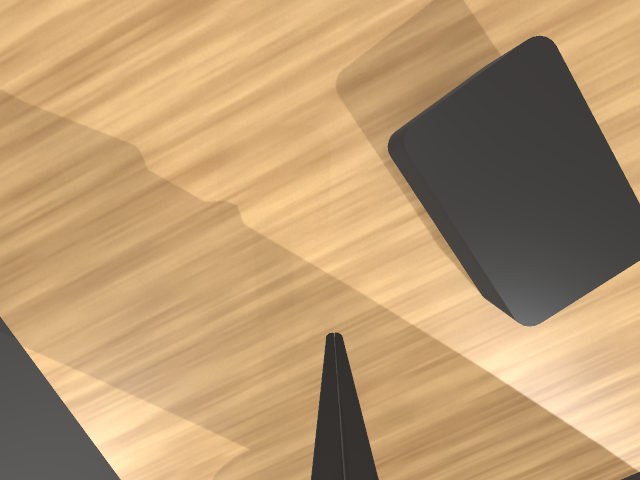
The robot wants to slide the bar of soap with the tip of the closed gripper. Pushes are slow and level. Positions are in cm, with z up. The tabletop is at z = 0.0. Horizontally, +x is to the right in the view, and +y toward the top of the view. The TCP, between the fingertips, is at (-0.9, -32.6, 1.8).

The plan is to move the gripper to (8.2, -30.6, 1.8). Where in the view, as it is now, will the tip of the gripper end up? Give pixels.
(589, 281)

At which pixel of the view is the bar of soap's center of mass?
(512, 190)

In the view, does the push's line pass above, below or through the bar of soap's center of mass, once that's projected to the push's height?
Below it

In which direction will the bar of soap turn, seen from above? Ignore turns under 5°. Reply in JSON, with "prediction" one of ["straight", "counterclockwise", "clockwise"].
{"prediction": "counterclockwise"}
